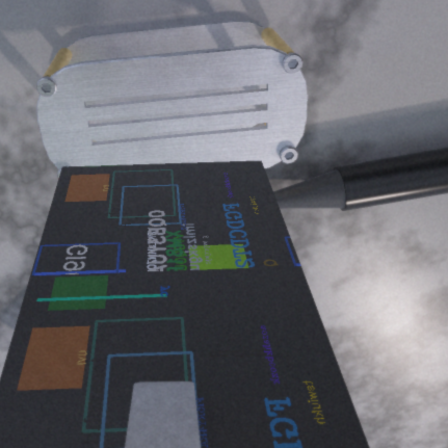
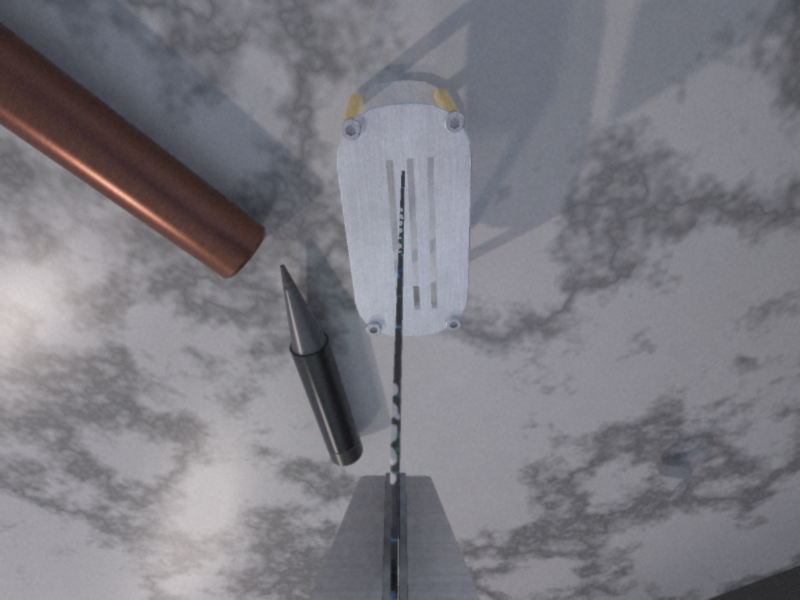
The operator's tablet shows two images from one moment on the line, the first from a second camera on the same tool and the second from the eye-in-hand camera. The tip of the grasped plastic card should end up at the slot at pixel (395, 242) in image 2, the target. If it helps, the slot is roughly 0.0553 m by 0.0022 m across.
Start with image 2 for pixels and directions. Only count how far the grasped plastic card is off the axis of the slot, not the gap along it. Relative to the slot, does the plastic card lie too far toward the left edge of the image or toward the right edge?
It lies too far toward the right edge.
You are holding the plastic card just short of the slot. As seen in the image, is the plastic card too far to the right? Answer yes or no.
Yes
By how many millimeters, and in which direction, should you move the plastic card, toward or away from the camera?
5.6 mm away from the camera
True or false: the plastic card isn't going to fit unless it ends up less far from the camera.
False
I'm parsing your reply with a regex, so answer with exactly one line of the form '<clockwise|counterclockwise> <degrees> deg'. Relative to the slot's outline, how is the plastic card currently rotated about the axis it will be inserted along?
clockwise 3.9 deg
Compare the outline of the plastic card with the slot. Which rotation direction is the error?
Clockwise
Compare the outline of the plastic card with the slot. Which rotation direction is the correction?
Counterclockwise
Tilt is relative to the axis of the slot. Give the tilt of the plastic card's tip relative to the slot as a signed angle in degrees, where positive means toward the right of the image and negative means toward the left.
+2.7°
